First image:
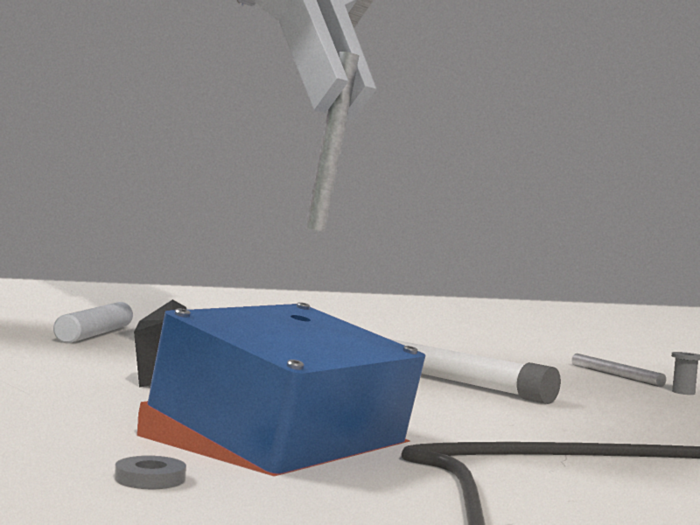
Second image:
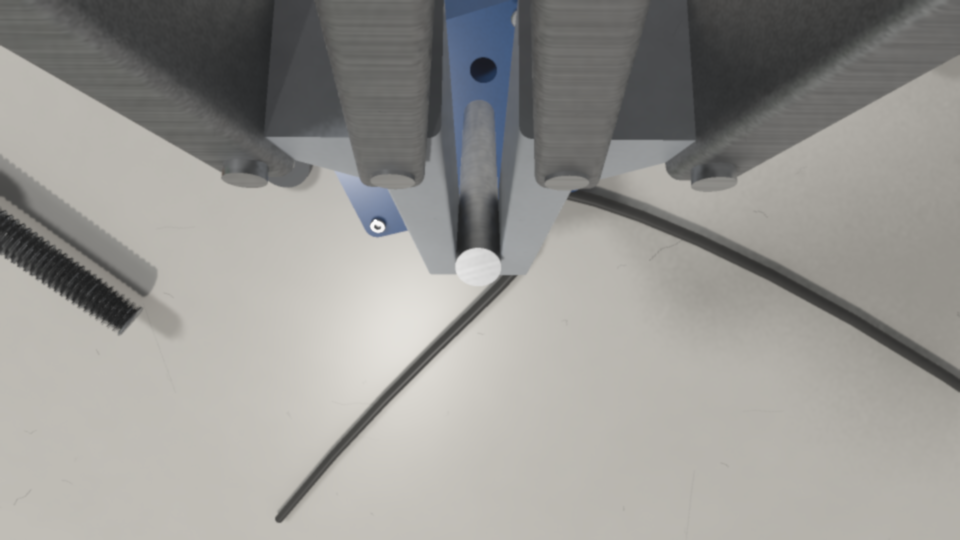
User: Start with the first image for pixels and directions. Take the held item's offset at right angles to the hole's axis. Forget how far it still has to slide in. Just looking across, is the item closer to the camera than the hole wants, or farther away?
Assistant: farther away

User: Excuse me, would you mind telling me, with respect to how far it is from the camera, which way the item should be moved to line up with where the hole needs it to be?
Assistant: Nearer the camera

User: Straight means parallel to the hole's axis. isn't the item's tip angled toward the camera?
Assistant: yes

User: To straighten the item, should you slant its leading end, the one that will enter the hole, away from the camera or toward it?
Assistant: away

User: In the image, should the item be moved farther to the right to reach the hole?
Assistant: Yes

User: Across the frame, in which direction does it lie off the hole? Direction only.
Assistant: left
